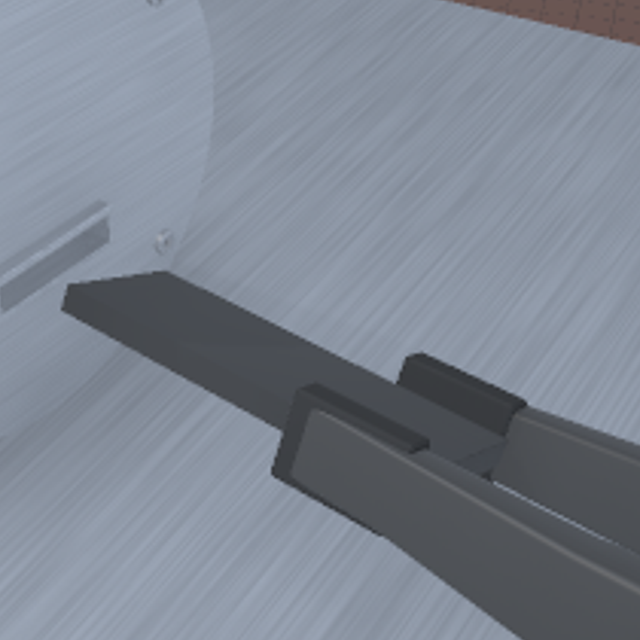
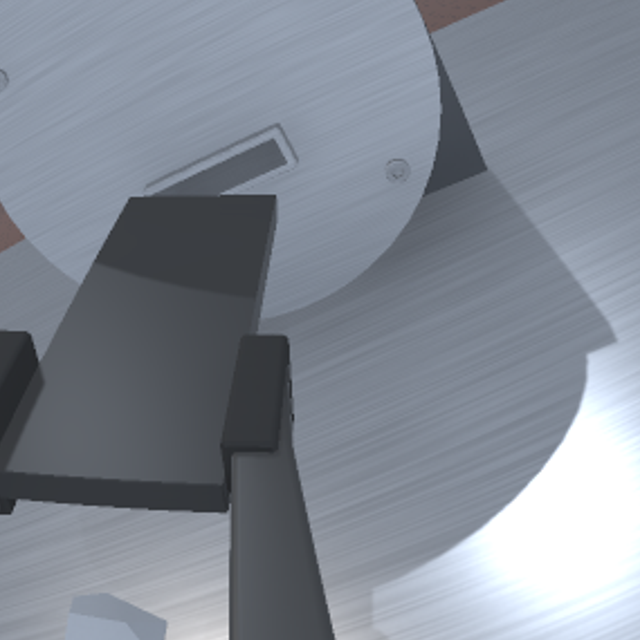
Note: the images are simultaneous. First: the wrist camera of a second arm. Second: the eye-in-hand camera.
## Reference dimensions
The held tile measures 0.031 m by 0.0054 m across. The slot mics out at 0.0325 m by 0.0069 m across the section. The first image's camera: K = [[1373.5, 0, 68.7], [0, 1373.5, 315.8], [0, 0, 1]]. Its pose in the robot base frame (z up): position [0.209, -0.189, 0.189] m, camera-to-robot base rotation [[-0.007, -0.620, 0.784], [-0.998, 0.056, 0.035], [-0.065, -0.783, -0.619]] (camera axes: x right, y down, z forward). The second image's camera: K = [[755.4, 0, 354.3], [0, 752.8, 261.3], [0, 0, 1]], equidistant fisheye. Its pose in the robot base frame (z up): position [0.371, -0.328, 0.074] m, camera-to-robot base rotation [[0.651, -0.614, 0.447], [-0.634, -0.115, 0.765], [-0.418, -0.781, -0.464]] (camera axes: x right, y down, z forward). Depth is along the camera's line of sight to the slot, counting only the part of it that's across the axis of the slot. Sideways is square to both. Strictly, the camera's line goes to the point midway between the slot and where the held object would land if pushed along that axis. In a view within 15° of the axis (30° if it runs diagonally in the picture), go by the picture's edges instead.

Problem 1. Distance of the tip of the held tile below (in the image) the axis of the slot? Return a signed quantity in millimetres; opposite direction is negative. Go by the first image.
-0.8
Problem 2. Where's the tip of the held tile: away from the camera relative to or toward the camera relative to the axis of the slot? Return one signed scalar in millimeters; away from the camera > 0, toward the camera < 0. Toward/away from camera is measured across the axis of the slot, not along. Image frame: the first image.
-0.9
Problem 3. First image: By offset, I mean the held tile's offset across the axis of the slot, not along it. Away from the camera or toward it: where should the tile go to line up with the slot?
Away from it
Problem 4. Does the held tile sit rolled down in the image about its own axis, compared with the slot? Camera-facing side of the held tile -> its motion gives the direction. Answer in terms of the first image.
No
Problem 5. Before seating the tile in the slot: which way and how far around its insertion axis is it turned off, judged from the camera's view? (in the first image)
clockwise 24.8°
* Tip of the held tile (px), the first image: (114, 289)
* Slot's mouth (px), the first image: (56, 263)
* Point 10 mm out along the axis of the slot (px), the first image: (91, 282)
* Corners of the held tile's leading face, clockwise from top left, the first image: (66, 283), (165, 269), (158, 293), (60, 310)
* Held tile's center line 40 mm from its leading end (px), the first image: (277, 373)
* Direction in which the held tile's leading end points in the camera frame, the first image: [-0.72, -0.40, 0.57]
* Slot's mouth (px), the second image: (217, 179)
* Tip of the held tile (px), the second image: (203, 206)
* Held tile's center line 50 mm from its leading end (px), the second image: (149, 354)
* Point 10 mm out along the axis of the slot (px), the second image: (210, 198)
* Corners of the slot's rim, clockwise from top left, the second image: (151, 195), (274, 137), (288, 163), (166, 218)
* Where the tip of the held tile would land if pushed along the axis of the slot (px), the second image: (215, 175)
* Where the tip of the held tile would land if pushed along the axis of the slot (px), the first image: (55, 259)
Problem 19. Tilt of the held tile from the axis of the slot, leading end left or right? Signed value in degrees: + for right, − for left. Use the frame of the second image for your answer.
0.0
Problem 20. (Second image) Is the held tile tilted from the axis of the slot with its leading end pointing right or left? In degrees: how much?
0.0 deg
